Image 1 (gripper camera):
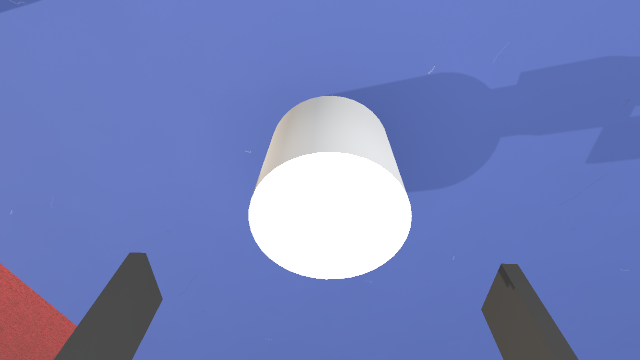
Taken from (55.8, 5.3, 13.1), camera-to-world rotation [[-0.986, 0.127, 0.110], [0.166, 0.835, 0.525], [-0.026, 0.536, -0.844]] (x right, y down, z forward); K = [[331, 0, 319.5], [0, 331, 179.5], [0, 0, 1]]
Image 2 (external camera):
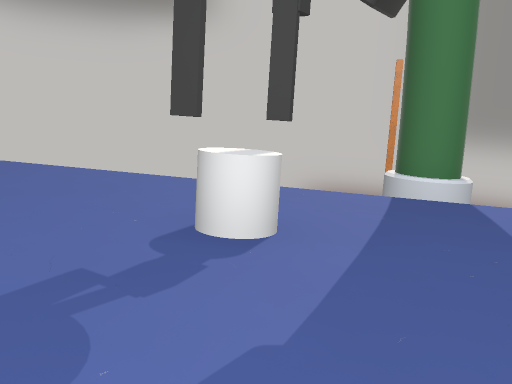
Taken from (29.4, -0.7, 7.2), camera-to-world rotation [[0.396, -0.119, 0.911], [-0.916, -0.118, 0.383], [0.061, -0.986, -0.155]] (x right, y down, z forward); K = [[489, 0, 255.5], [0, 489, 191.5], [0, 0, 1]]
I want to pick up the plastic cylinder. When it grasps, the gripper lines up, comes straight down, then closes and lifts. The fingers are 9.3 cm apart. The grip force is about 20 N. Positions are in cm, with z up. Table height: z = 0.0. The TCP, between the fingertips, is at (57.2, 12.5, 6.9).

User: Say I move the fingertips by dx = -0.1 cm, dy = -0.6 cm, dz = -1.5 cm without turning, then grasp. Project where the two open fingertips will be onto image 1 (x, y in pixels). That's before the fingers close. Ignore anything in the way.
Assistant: (170, 226) and (474, 235)

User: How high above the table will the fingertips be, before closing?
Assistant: 5.4 cm

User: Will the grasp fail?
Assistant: Yes
